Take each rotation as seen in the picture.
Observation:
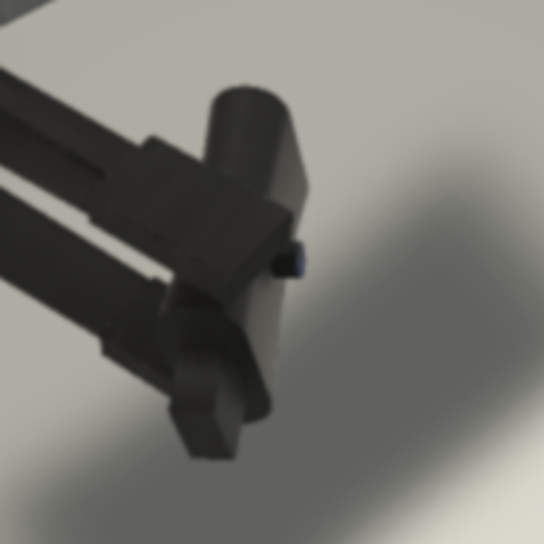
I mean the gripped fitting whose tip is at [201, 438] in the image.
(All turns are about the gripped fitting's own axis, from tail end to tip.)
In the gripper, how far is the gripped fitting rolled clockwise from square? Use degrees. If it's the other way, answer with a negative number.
-15.3
